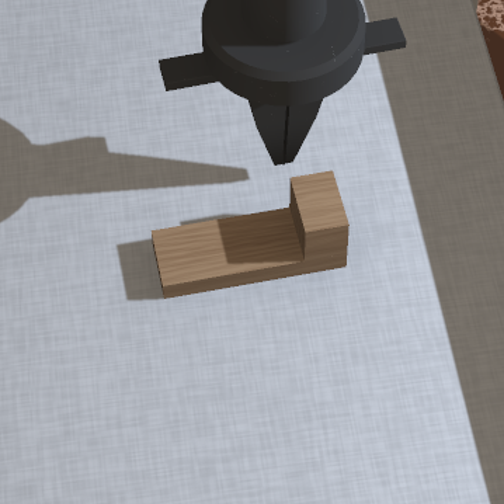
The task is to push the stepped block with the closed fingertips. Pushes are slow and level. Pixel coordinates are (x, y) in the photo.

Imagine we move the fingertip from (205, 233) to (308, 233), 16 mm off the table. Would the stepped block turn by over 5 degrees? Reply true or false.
false
